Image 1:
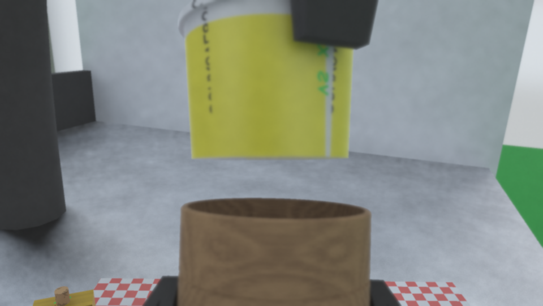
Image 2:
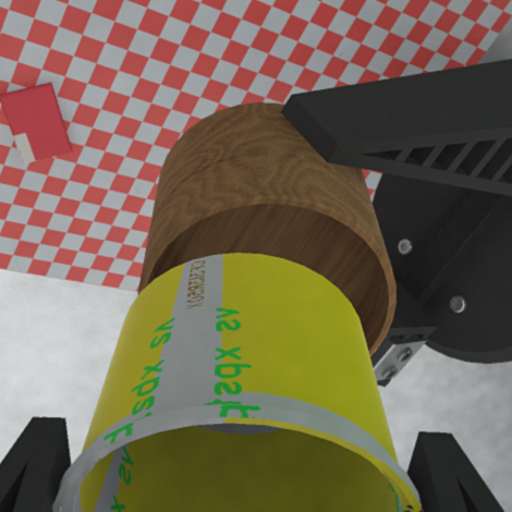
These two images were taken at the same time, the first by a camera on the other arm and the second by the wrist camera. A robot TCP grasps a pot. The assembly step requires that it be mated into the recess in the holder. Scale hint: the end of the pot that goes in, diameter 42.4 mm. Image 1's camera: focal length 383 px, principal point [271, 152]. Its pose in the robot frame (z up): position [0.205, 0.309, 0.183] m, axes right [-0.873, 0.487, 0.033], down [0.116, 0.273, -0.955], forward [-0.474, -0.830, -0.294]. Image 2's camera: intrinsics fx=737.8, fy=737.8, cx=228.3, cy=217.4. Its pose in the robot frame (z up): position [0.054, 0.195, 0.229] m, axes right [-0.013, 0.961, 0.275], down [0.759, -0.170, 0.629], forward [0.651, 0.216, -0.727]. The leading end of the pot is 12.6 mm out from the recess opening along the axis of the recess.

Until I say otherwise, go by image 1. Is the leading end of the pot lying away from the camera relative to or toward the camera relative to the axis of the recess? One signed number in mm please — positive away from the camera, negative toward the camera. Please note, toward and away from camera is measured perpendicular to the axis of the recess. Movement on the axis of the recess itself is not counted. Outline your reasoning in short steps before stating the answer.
Image 1: leading end at [270, 158], recess at [275, 206]
Image 2: leading end at [242, 351], recess at [266, 308]
Let g be the gap along the axis, d the offset away from image 1's camera, and s the offset to the right in image 1
s ≈ -1.9 mm
In image 1 it looks 13.0 mm out along the axis: 0.99 g + 0.11 d = 13.0
In image 2 it looks -4.7 mm across the axis (right is positive): -0.83 d + 0.55 s = -4.7
Solving: g = 12.6 mm, d = 4.4 mm
So: 4.4
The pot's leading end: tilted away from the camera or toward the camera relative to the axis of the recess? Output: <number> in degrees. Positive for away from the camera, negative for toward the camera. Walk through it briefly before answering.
If it were straight, the pot would be seen about 91° from end-on
It's seen about 91° from end-on
Its tail end leans 91 - 91 = 0°
So: 0
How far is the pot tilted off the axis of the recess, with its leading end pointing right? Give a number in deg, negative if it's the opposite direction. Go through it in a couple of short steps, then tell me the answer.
Leading end at [270, 158]
30 mm back along its center line: [269, 51]
If it were straight, that would be at [273, 50]
The difference has a component of 3.7 px left
At about 3.58 px/mm, that's 3.7 / 3.58 = 1.0 mm
Its tail end leans asin(1.0 / 30) = 2° that way, so its leading end points right
So: 2
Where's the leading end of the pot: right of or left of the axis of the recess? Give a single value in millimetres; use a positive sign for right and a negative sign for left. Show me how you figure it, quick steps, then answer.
Leading end at [270, 158], recess at [275, 206]
Gap along the axis ≈ 12.6 mm
Pushed straight in, it lands at [268, 204]
Its miss has a component of 7.1 px left
Scale that way ≈ 3.71 px/mm
Offset = 7.1 / 3.71 = 1.9 mm
So: -1.9
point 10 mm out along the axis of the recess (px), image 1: [276, 168]
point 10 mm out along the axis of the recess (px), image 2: [268, 343]
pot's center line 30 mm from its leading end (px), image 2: [238, 500]
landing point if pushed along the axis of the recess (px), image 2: [241, 305]
